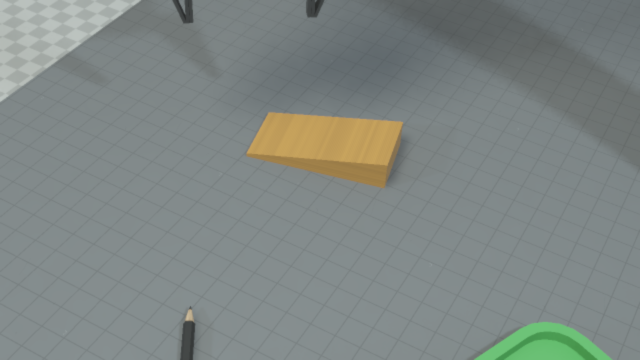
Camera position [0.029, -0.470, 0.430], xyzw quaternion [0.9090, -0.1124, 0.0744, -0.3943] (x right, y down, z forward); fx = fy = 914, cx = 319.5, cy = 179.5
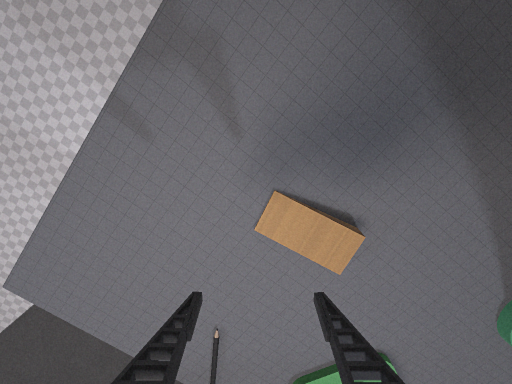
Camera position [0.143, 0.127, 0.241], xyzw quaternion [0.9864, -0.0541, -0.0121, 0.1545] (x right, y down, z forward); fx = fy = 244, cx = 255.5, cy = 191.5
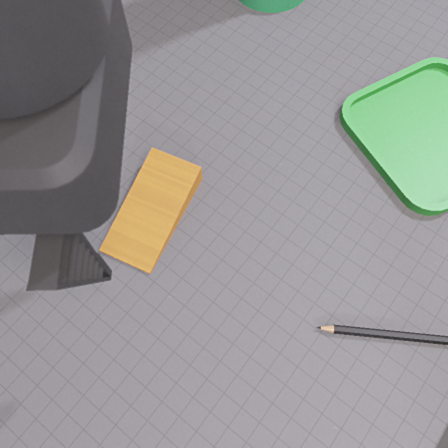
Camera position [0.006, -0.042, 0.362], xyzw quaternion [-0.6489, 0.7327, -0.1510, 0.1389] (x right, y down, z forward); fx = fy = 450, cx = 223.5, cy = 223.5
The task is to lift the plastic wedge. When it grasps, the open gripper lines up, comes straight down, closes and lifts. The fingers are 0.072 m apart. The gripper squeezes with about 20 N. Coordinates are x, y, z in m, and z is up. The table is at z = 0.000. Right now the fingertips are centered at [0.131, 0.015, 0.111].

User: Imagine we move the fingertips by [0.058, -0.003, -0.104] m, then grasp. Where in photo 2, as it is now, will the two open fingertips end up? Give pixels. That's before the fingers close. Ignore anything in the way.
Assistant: [279, 223] and [348, 223]

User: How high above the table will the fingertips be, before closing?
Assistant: 0.007 m

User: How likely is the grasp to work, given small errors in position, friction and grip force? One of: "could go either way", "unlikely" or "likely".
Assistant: unlikely

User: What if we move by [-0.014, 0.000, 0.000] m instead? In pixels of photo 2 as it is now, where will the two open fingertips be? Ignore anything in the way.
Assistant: [181, 298] and [291, 298]

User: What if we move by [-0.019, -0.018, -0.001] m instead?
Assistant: [179, 319] and [285, 319]

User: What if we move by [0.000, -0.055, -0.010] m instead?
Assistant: [218, 346] and [313, 346]

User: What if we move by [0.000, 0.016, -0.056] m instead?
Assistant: [213, 233] and [298, 233]

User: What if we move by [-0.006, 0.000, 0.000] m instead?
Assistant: [193, 296] and [304, 297]

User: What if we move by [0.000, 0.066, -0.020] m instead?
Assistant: [191, 191] and [302, 191]

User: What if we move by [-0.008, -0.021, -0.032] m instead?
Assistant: [205, 290] and [295, 290]
